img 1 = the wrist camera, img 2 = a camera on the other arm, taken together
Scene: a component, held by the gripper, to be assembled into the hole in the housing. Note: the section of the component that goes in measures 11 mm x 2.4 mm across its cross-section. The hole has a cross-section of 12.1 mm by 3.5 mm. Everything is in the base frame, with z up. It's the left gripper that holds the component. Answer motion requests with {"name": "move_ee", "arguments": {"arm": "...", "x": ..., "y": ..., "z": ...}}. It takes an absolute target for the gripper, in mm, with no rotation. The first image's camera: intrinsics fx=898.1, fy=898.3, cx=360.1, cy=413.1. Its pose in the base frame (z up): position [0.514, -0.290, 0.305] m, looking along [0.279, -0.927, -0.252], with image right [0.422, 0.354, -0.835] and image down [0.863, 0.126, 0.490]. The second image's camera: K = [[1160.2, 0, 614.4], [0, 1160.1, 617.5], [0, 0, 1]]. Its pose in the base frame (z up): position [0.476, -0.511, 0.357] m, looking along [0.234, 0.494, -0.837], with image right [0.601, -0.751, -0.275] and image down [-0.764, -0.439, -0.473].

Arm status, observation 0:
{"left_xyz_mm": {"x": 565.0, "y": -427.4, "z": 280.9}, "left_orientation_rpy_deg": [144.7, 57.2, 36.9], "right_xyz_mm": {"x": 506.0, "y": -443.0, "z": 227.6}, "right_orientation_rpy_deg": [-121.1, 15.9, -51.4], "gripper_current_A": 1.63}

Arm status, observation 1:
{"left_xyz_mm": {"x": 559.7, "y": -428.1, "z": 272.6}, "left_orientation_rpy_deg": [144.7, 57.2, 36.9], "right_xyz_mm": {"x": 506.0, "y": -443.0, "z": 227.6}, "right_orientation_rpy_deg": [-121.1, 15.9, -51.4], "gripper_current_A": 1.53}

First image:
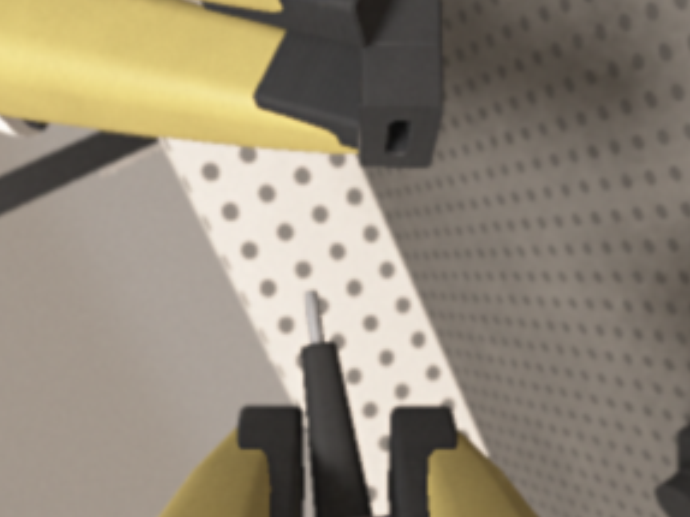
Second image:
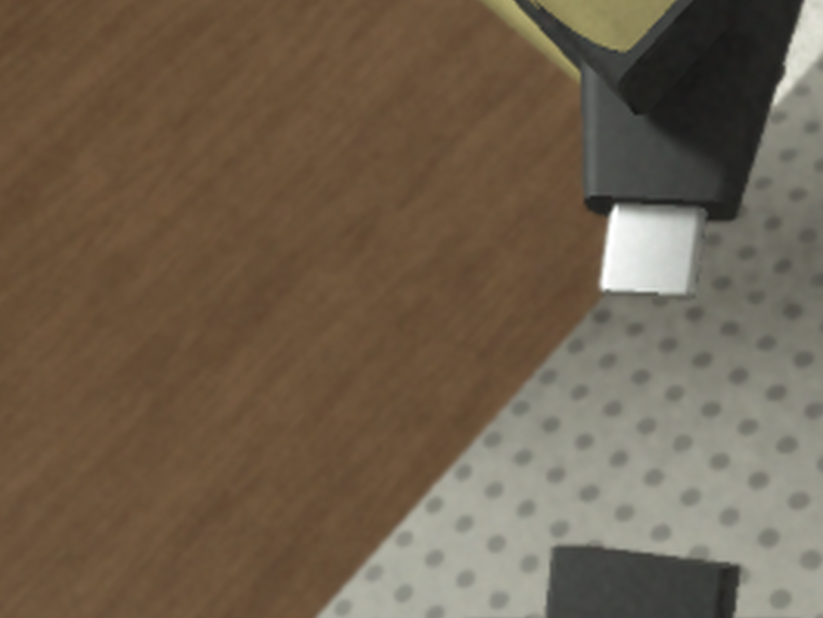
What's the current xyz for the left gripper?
{"x": 559.7, "y": -428.1, "z": 272.6}
